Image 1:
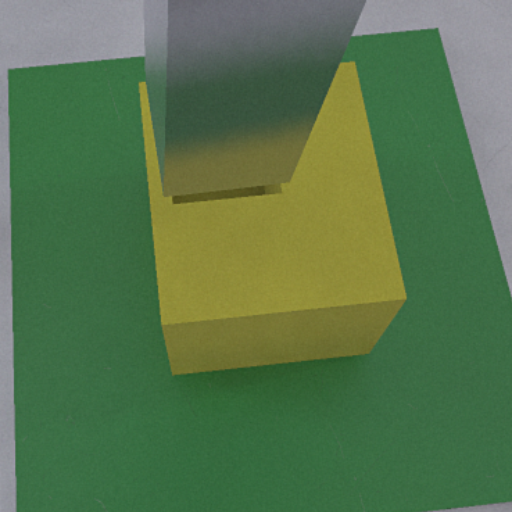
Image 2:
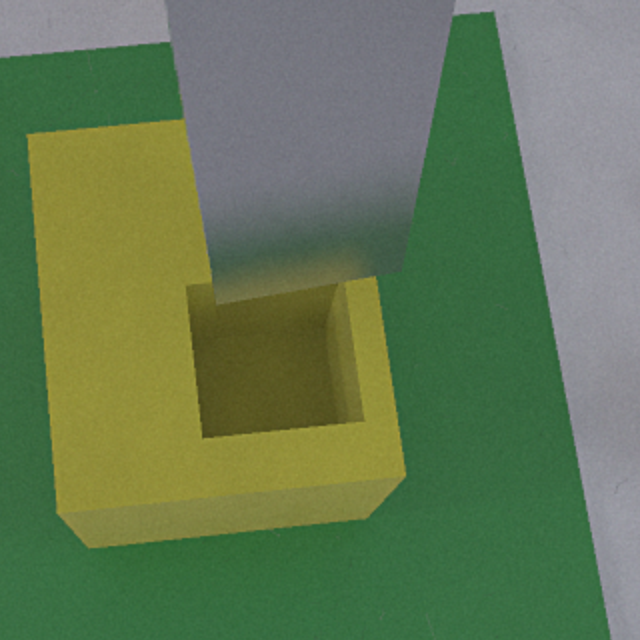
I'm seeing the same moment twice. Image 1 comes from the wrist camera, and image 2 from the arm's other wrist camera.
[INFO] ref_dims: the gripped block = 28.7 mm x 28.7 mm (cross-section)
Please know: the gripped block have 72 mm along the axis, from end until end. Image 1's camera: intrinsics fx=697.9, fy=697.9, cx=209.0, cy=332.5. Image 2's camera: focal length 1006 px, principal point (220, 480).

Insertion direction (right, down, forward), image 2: [-0.01, 0.20, 0.98]
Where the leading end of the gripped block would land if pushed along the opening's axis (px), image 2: (280, 280)
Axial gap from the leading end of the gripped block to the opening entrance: 28.0 mm
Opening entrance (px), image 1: (221, 151)
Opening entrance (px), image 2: (273, 352)
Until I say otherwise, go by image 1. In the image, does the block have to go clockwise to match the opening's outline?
Yes.
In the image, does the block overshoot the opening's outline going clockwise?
No.
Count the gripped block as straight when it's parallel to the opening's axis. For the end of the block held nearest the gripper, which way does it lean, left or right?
right
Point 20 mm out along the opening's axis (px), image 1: (221, 105)
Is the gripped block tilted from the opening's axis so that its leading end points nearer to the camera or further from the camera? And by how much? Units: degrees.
Further, 5.8 degrees
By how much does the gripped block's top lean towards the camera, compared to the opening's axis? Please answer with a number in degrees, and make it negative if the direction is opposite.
5.8
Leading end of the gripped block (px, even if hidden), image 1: (216, 133)
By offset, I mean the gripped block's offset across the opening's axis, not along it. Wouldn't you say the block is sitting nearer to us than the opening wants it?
Yes
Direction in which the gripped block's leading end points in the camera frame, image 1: [-0.07, 0.23, 0.97]
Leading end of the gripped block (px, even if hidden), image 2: (292, 210)
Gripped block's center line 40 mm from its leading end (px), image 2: (290, 26)
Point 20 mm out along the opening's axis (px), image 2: (281, 312)
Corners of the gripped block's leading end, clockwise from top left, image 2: (194, 154), (359, 123), (395, 270), (221, 301)
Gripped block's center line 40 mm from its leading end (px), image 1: (236, 16)
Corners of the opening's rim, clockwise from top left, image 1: (162, 112), (267, 101), (282, 193), (172, 204)
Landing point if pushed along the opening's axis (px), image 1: (216, 196)
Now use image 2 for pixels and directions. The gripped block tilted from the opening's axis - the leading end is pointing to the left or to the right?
Right
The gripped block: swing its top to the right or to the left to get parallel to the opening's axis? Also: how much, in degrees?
Right, 5.6 degrees
